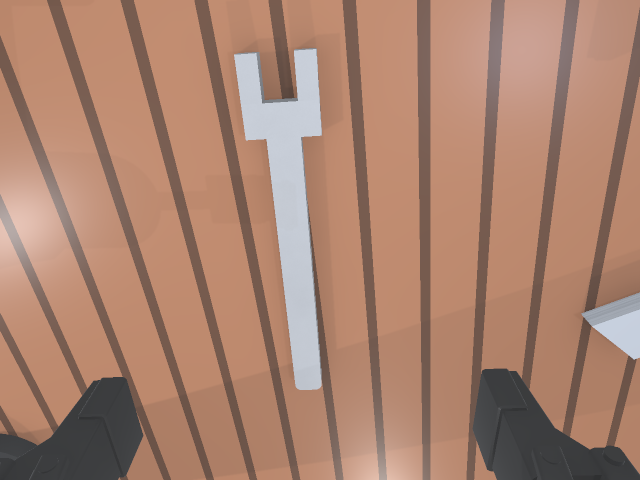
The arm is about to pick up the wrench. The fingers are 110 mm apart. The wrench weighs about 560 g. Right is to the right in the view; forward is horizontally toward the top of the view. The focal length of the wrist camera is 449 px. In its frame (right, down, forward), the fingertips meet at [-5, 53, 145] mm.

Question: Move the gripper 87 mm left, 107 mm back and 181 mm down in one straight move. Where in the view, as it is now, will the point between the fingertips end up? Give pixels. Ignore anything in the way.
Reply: [205, 326]

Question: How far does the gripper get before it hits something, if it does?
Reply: About 202 mm

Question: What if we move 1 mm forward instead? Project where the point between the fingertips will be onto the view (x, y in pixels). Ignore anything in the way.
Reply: [304, 401]

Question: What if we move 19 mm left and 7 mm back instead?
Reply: [246, 418]
